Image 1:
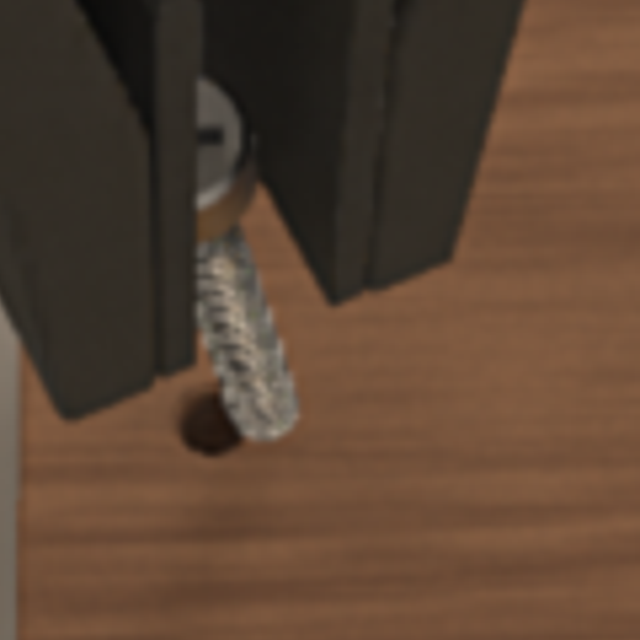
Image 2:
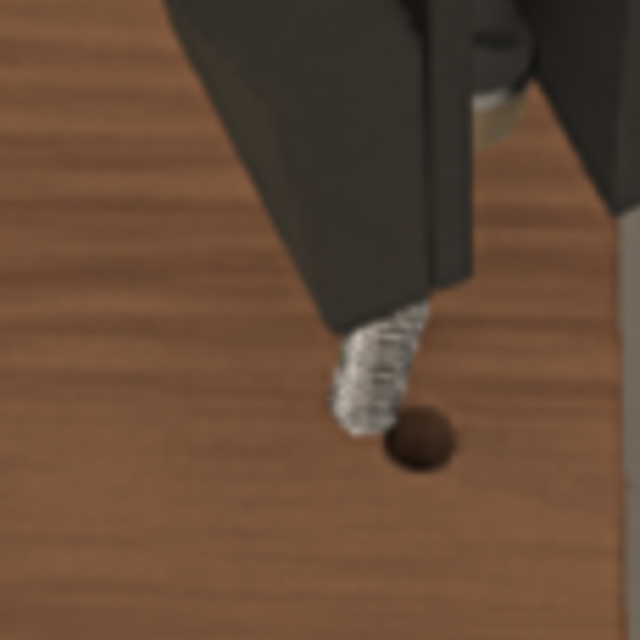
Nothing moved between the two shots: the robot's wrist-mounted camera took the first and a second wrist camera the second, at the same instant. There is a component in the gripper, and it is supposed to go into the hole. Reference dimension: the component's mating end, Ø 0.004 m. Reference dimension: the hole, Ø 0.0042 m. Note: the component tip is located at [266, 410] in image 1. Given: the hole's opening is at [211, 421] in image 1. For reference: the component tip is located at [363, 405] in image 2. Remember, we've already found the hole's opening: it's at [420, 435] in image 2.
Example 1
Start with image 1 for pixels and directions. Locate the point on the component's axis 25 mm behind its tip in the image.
[199, 219]

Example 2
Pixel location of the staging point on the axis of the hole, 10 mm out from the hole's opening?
[203, 342]

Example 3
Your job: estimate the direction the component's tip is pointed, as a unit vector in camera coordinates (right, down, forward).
[0.15, 0.25, 0.96]

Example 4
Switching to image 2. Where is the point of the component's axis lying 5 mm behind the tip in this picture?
[375, 358]

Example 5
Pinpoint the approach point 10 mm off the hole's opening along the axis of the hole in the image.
[428, 349]

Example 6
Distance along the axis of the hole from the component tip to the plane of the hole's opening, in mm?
2.3 mm

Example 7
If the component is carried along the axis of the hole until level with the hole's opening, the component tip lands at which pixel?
[361, 425]

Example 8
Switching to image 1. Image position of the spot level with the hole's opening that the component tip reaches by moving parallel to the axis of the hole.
[267, 428]

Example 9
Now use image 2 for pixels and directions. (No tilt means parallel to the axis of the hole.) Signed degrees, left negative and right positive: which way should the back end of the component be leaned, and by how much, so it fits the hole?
-6°

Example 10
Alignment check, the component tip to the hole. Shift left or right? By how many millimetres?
Right, 3.3 mm

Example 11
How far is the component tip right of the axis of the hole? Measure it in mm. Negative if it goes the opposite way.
-3.3
